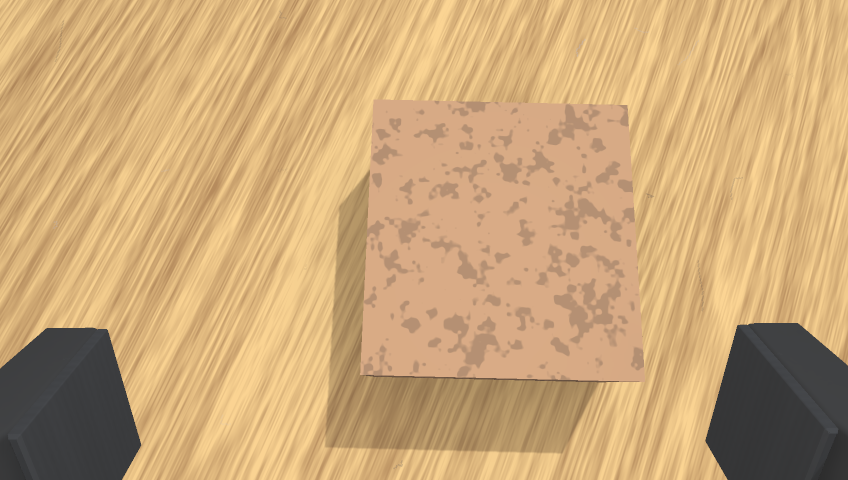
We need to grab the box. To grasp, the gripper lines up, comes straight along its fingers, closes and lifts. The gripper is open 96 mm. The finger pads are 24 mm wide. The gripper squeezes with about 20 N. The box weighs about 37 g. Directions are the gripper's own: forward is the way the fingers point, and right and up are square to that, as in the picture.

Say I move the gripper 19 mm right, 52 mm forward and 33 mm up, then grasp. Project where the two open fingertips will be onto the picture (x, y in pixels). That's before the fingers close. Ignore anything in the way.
(288, 107) and (734, 104)

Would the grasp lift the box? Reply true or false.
false

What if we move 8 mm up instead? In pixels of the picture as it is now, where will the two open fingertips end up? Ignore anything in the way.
(115, 349) and (730, 345)

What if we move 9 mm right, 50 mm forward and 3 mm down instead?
(261, 259) and (660, 257)

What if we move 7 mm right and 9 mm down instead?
(180, 430) and (748, 426)

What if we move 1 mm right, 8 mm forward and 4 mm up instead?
(146, 340) and (707, 336)

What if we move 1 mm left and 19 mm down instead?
(144, 472) and (690, 468)
